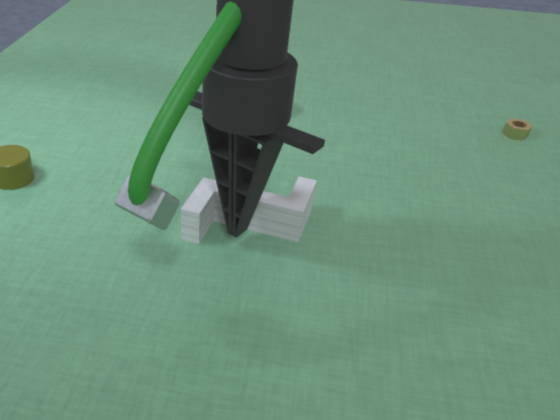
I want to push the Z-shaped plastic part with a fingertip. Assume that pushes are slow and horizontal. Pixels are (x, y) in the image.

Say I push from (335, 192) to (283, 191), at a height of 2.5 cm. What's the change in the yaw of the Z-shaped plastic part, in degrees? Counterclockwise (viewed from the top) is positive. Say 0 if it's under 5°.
8
